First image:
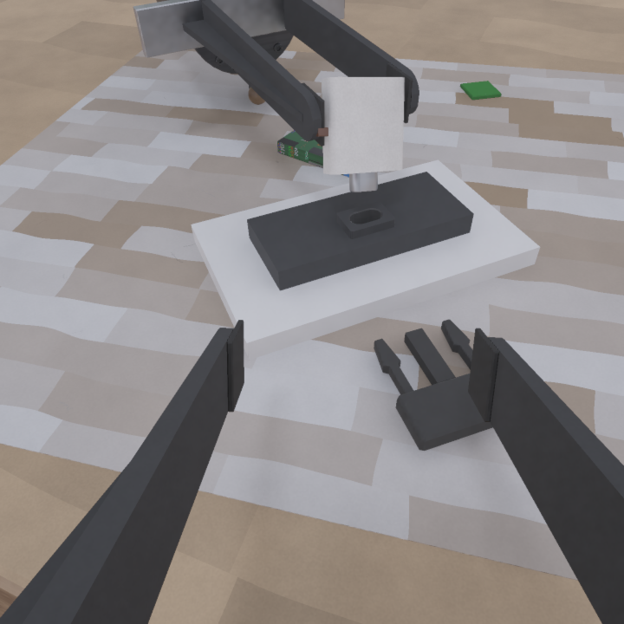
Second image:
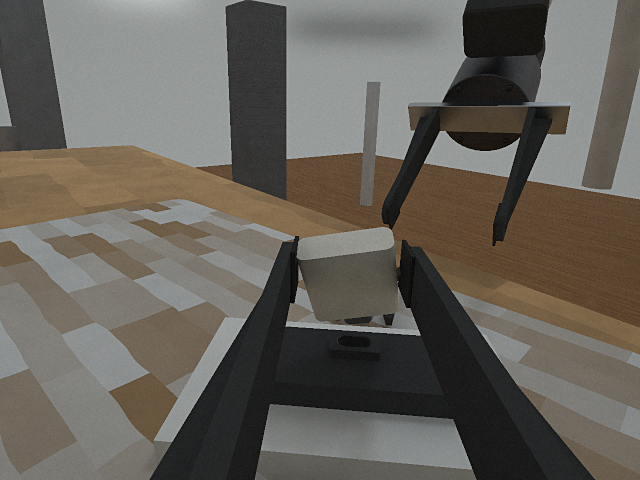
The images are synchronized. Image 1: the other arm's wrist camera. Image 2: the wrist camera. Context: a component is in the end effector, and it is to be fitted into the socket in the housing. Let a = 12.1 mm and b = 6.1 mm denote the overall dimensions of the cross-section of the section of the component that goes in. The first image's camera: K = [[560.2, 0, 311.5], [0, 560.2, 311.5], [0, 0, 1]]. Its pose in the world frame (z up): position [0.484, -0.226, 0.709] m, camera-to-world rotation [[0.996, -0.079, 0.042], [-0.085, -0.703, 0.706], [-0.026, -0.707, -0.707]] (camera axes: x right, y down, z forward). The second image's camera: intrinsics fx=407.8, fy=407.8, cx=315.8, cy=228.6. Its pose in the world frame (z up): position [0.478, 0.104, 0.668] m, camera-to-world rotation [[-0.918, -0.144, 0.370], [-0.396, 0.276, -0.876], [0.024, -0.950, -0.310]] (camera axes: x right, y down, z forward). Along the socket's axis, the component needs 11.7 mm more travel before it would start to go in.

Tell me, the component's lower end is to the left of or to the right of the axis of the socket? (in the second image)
Right
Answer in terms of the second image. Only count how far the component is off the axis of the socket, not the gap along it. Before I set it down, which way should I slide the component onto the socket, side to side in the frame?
Left
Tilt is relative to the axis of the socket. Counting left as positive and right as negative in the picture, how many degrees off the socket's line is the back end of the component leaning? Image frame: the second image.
9°
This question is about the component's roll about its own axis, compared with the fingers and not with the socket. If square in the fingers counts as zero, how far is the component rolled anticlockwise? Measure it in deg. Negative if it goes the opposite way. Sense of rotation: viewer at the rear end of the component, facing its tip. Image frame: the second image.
+2
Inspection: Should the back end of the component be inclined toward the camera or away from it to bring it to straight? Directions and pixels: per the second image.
The back end should be inclined 25° away from the camera.
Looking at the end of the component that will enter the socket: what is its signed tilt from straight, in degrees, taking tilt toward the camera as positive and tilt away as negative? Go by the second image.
-25°
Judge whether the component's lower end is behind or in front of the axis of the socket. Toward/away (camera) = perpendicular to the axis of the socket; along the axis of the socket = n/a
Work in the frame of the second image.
In front
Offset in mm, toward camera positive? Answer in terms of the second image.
1.3 mm
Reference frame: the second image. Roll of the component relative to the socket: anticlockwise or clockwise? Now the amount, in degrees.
Anticlockwise, 3°
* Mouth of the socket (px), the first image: (365, 215)
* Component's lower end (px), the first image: (363, 190)
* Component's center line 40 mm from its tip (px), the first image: (363, 82)
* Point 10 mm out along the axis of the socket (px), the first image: (366, 195)
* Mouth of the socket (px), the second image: (354, 340)
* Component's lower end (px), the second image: (358, 317)
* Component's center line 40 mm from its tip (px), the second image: (344, 246)
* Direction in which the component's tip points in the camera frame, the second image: [0.18, 0.73, 0.65]
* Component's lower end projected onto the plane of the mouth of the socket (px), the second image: (356, 342)
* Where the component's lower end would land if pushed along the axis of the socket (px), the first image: (362, 214)
